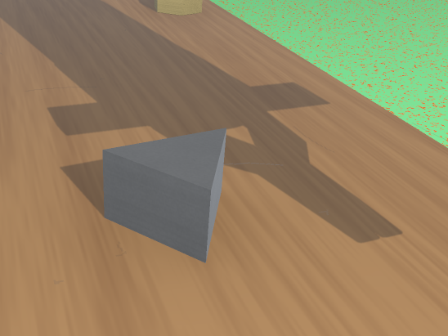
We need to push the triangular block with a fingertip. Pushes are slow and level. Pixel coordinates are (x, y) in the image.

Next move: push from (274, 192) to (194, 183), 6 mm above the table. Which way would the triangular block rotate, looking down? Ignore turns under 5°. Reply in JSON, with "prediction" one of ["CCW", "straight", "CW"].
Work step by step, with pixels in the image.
In the image, it goes mostly left.
The center of mass is at (179, 188). Projected to the push's height, it's at (178, 205).
The push's line passes above the center of mass.
Pushing left, above the center of mass, turns it counterclockwise.
Answer: {"prediction": "CCW"}
